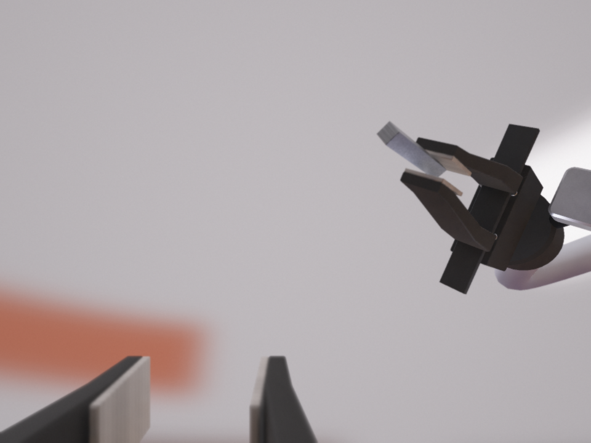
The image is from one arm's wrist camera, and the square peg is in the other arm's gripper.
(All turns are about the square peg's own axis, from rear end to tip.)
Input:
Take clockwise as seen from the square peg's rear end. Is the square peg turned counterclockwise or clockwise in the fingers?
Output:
counterclockwise

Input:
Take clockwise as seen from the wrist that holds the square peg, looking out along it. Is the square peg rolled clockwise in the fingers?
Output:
no
